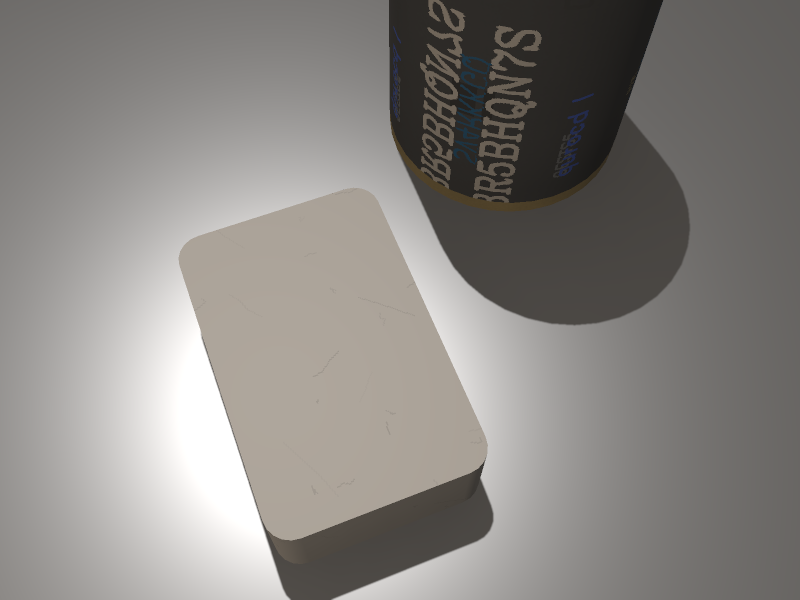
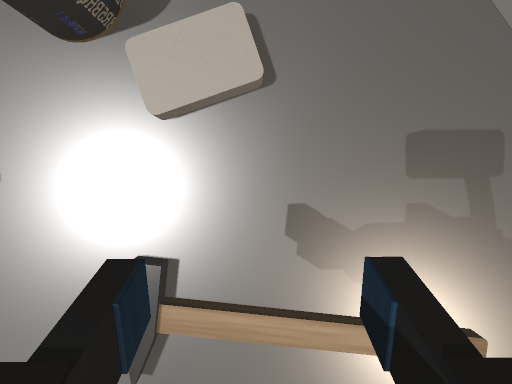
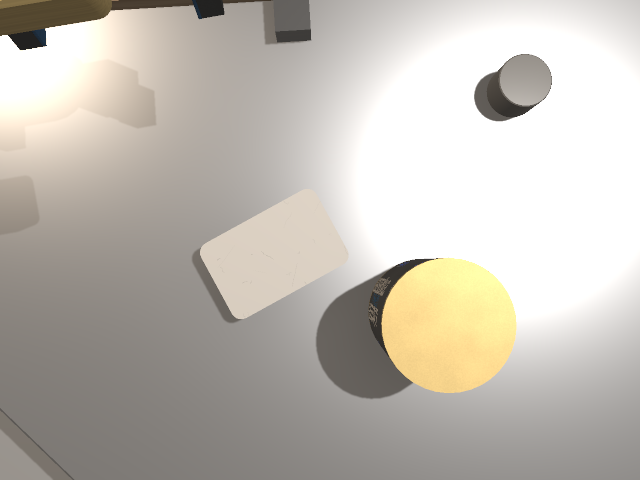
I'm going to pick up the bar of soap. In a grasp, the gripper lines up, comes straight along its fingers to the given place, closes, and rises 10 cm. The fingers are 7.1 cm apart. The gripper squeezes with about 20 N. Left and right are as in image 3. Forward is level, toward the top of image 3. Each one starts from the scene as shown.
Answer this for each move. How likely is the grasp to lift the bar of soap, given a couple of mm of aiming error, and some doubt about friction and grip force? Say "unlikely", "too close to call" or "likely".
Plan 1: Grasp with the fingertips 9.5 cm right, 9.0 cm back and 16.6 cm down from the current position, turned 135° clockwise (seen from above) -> unlikely
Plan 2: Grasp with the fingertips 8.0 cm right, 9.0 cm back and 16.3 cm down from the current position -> unlikely
